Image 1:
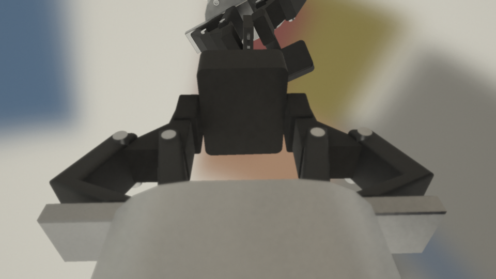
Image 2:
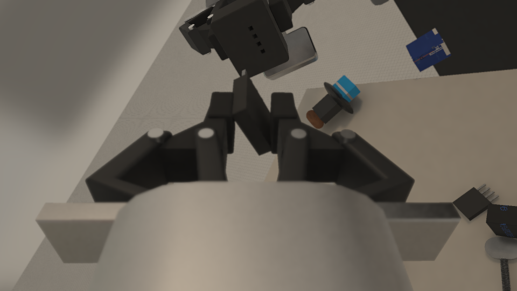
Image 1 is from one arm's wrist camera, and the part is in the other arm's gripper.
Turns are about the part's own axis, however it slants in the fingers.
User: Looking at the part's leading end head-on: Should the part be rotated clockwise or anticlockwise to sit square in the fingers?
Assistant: anticlockwise
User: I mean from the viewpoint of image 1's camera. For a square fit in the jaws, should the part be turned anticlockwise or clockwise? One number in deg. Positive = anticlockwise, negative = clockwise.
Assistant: 28
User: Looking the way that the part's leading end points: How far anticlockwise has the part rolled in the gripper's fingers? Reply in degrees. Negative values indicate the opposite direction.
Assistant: 28
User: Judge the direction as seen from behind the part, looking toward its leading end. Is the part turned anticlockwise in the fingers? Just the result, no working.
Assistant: yes
